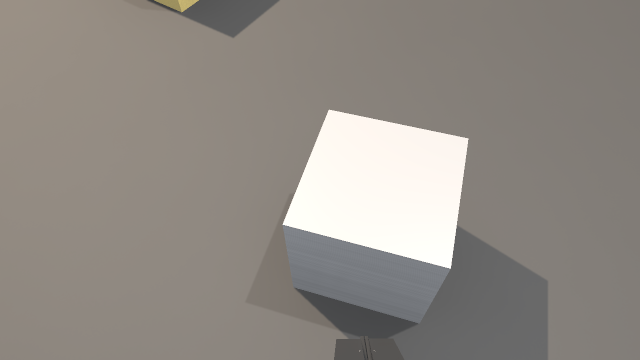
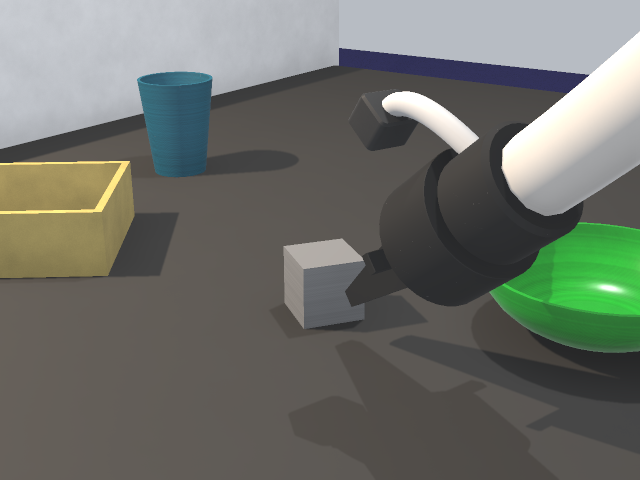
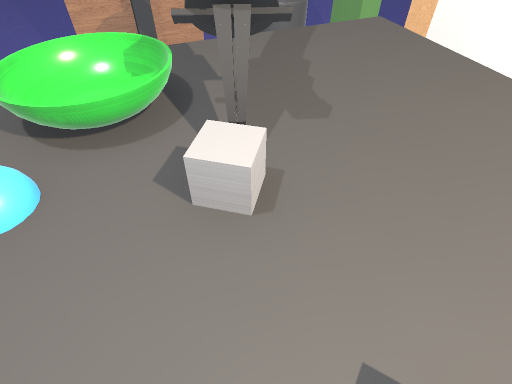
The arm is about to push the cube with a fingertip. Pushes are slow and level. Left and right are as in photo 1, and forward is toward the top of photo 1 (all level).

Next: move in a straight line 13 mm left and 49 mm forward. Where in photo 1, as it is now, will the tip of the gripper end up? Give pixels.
(315, 198)

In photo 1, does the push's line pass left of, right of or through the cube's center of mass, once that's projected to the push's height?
Left of it

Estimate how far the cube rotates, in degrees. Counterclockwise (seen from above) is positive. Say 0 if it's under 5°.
-35

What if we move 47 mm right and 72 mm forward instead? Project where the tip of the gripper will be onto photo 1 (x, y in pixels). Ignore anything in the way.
(482, 141)
